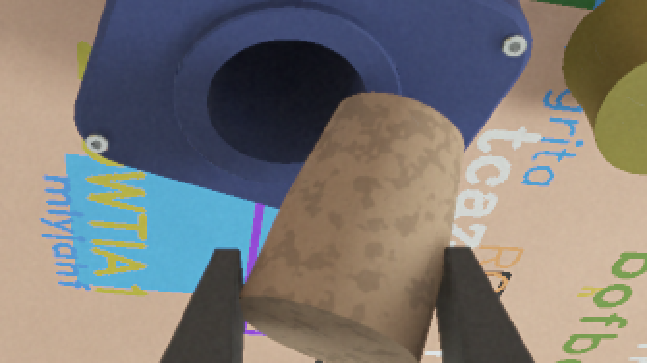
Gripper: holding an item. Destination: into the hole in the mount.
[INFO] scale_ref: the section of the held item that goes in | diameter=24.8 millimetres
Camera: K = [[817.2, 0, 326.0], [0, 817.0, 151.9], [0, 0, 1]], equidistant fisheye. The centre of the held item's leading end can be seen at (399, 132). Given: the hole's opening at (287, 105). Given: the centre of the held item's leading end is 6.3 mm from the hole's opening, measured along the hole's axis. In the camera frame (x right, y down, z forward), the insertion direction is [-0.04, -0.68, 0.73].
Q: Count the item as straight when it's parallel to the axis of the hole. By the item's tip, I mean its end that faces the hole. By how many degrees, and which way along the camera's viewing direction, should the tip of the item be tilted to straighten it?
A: 17° away from the camera

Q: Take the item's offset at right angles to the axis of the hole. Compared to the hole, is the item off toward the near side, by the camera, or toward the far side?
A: Toward the far side, 2.2 mm.

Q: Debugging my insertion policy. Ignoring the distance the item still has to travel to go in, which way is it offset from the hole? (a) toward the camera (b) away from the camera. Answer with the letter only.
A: b

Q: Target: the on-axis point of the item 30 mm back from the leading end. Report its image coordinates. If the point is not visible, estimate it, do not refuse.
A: (336, 312)

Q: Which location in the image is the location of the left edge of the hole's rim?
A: (207, 112)

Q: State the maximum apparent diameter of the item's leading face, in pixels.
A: 133 px

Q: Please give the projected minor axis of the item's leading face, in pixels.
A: 67 px

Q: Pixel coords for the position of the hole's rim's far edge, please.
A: (295, 163)

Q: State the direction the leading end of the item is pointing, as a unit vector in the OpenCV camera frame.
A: [0.33, -0.83, 0.45]

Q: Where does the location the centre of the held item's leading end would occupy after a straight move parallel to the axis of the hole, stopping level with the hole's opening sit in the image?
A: (395, 106)

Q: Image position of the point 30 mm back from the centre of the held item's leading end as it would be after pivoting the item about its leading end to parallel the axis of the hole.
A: (424, 289)
